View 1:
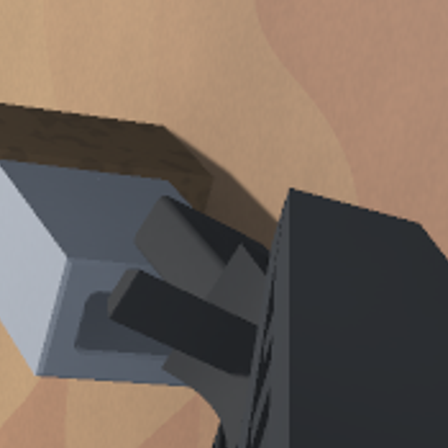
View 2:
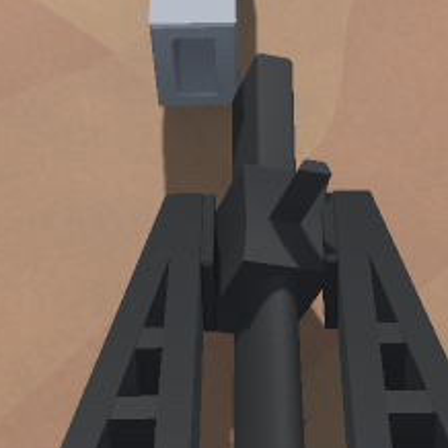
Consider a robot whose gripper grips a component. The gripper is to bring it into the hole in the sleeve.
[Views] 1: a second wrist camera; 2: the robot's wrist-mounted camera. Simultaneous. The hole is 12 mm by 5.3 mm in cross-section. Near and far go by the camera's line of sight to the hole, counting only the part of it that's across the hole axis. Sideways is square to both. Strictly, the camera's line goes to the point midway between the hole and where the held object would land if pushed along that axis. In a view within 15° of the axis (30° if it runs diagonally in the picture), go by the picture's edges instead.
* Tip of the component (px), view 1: (198, 242)
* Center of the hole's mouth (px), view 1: (148, 327)
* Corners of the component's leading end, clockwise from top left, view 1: (162, 192), (262, 243), (233, 289), (131, 240)
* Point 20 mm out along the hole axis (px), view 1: (236, 443)
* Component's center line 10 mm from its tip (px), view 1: (243, 293)
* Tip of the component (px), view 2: (261, 80)
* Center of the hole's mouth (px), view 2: (195, 67)
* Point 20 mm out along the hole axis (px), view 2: (195, 197)
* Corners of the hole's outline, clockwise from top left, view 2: (172, 39), (214, 38), (217, 94), (178, 95)
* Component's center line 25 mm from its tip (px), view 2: (264, 245)
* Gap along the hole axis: 0.9 mm
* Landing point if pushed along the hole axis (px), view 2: (261, 75)
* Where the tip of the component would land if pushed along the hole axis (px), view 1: (194, 238)

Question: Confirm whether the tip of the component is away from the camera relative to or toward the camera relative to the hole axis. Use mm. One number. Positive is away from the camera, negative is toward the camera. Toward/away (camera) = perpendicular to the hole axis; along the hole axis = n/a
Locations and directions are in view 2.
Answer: +1.7

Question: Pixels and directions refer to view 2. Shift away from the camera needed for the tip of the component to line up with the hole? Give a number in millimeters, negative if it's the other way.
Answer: -1.7

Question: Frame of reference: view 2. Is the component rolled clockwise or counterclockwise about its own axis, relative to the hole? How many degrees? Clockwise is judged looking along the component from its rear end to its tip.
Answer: 18 degrees clockwise

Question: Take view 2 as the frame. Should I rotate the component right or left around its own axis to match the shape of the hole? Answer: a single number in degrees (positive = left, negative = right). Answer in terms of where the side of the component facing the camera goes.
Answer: +18

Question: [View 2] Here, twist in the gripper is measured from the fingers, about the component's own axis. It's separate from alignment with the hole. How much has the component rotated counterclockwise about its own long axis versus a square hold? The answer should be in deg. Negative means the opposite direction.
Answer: -18
